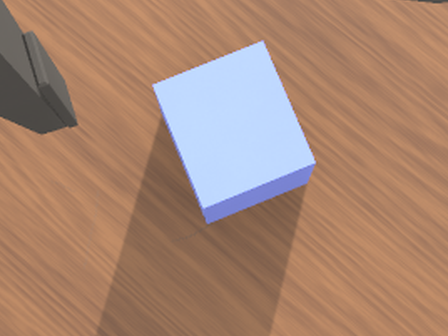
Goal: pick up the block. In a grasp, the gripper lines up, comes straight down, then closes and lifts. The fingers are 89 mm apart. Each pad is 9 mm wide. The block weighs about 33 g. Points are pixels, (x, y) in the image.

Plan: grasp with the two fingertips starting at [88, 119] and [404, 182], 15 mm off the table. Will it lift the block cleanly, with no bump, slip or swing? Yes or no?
Yes
